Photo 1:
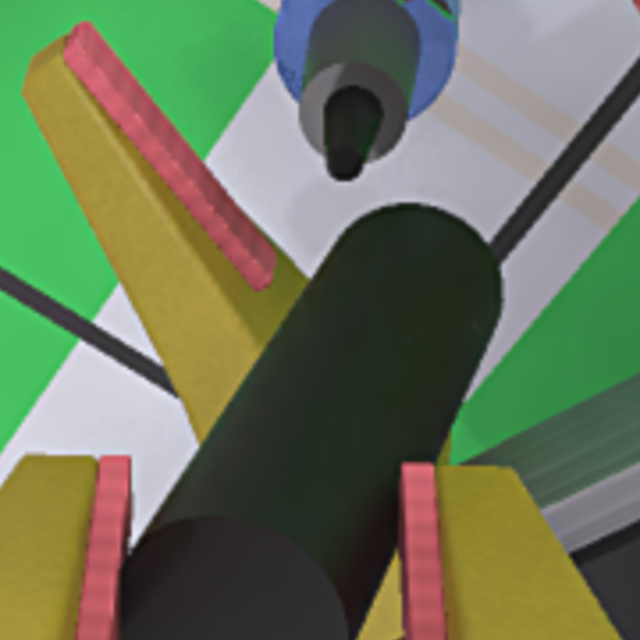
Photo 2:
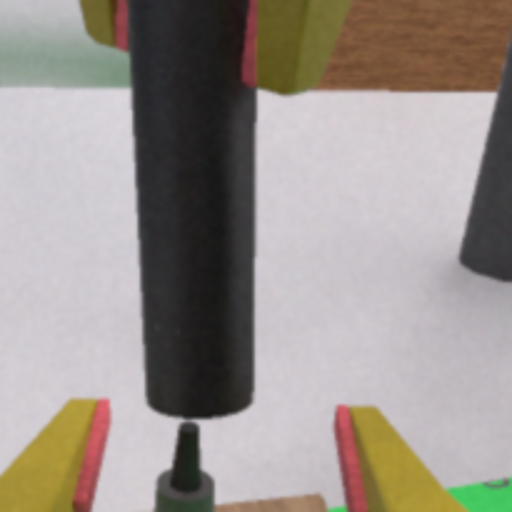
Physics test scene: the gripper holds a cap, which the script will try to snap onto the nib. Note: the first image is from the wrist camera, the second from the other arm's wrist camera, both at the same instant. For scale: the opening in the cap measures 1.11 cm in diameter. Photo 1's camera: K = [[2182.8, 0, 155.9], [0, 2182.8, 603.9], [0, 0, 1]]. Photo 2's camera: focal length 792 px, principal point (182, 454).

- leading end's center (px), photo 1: (413, 289)
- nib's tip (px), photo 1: (344, 164)
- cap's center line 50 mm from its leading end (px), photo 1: (252, 581)
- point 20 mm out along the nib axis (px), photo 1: (326, 272)
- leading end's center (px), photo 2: (199, 401)
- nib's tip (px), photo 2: (189, 426)
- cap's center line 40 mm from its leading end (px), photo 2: (193, 78)
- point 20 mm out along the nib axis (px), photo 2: (196, 303)
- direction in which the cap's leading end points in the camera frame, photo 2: [0.03, 0.92, 0.39]
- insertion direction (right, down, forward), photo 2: [-0.05, 0.84, 0.54]
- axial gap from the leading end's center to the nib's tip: 9.5 mm
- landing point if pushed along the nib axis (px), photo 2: (196, 459)
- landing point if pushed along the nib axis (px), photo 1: (418, 238)
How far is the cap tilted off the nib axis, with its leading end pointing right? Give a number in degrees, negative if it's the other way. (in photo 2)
5
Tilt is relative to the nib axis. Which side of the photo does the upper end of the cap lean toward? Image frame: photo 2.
The left.
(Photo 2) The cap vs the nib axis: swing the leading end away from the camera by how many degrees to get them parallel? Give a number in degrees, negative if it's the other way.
9
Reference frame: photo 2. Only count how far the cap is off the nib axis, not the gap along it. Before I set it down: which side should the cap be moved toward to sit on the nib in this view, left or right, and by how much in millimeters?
Left, 1.3 millimeters
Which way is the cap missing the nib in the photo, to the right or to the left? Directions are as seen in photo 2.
It's missing it to the right.
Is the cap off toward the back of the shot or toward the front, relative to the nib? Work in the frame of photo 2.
Toward the front
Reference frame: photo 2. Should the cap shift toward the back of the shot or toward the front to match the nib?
Toward the back
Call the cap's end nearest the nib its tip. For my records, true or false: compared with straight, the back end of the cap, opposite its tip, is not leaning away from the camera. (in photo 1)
True
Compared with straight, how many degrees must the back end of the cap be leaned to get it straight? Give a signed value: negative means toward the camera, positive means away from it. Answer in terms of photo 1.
+4°
